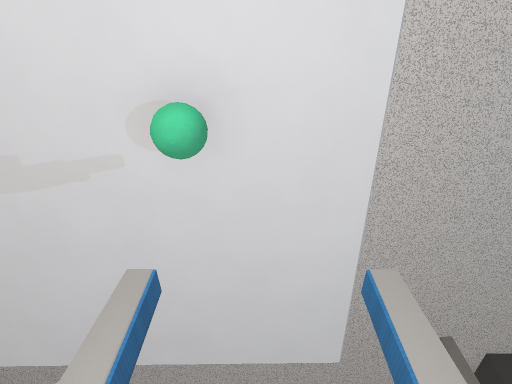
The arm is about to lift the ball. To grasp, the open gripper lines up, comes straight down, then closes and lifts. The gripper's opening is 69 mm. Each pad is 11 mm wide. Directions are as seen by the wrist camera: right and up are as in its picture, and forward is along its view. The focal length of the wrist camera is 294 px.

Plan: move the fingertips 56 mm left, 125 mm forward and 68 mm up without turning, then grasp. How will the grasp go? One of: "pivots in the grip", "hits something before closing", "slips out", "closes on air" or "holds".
holds

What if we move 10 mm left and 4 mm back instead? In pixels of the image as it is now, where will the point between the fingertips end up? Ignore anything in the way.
[230, 283]

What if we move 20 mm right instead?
[320, 280]

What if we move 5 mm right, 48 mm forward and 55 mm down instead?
[268, 361]

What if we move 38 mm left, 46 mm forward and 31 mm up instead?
[182, 189]

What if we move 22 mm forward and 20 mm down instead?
[259, 313]

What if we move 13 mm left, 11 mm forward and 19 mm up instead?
[225, 221]

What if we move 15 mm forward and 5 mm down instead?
[260, 281]
